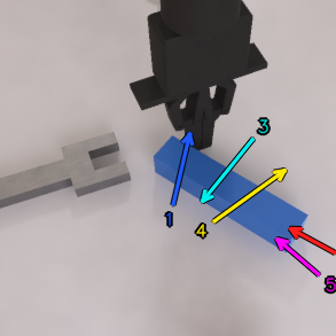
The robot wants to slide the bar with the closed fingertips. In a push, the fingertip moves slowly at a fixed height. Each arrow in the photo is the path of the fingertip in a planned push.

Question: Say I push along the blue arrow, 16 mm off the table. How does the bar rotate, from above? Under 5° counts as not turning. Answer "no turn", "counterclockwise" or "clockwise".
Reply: clockwise
